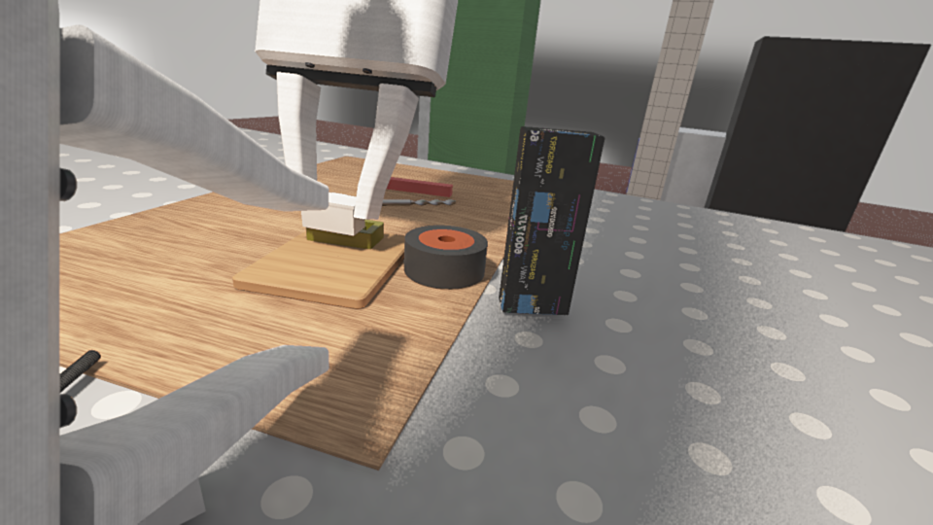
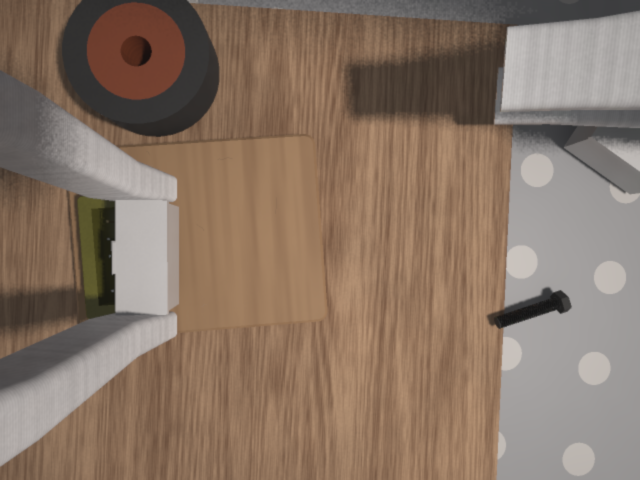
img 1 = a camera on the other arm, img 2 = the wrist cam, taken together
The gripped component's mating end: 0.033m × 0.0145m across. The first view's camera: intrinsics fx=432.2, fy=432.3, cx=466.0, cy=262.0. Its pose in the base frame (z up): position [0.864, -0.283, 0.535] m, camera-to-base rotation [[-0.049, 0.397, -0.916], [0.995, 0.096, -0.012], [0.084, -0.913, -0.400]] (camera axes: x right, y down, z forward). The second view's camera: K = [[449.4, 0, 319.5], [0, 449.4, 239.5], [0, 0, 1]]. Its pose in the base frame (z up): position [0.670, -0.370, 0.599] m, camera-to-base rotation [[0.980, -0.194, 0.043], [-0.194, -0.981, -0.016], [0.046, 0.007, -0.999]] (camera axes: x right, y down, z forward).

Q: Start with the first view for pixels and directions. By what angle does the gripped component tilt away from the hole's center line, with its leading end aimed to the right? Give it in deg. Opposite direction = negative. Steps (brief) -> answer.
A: Leading end at (334, 227)
10 mm back along its center line: (333, 211)
If it were straight, that would be at (333, 211)
The difference has a component of 0.4 px to the left
At about 1.77 px/mm, that's 0.4 / 1.77 = 0.2 mm
Its back end leans asin(0.2 / 10) = 1° that way, so its leading end points to the right
=> 1

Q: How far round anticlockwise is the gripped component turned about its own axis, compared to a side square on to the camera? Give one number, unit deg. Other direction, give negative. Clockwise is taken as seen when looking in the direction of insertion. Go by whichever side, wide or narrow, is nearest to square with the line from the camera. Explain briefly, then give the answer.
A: Across its leading end, its midline runs from (309, 222) to (359, 231)
Square to the camera, that would run from (305, 228) to (362, 225)
So it's rolled about 31° clockwise
=> -31

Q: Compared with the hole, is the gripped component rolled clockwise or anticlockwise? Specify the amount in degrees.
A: 4° clockwise

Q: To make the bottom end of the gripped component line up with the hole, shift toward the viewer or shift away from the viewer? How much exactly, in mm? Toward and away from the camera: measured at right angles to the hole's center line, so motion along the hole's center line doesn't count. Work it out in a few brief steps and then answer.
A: The first view: leading end at (334, 227), hole at (345, 223)
The second view: leading end at (157, 255), hole at (117, 255)
Let g be the gap along the axis, d the offset away from the first view's camera, and s the offset to the right in the first view
s ≈ -6.9 mm
In the first view it looks -2.4 mm out along the axis: 0.95 g + 0.33 d = -2.4
In the second view it looks -12.5 mm out along the axis: 0.37 g + 0.85 d + 0.37 s = -12.5
Solving: g = 1.8 mm, d = -12.5 mm
=> 12.5 mm away

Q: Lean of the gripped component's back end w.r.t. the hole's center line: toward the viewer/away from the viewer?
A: Toward

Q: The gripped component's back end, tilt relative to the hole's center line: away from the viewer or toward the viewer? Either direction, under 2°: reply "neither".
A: Toward
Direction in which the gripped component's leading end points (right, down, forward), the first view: [-0.08, 0.89, 0.45]
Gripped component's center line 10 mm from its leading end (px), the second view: (149, 256)
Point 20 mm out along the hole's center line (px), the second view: (89, 258)
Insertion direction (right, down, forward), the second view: [-0.05, -0.01, 1.00]
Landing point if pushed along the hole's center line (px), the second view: (159, 255)
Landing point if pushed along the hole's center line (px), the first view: (334, 229)

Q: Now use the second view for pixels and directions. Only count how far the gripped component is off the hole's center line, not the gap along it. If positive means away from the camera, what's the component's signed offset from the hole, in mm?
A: -14.1 mm

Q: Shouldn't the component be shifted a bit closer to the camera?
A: No
